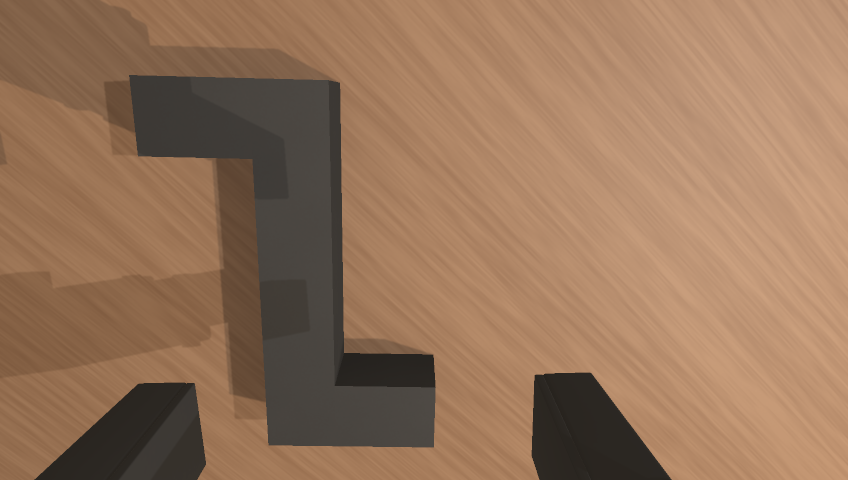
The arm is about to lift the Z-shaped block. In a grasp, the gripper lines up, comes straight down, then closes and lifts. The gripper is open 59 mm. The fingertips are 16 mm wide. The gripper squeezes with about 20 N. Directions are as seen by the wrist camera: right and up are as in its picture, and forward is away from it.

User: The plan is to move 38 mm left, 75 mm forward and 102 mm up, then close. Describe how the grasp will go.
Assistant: The fingers miss it, and close on air.

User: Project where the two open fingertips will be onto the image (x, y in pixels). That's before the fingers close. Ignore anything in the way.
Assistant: (179, 22) and (365, 18)

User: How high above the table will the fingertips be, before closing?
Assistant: 11 mm

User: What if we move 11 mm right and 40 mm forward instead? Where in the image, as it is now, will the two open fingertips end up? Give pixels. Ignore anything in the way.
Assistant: (312, 369) and (544, 363)
